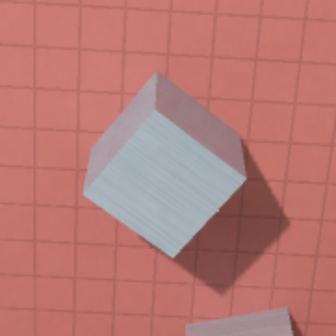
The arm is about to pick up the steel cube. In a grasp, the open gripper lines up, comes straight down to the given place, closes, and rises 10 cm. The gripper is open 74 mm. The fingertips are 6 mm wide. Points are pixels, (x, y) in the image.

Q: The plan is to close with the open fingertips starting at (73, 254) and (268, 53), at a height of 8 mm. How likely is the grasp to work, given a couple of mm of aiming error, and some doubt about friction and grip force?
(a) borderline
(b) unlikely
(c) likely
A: c
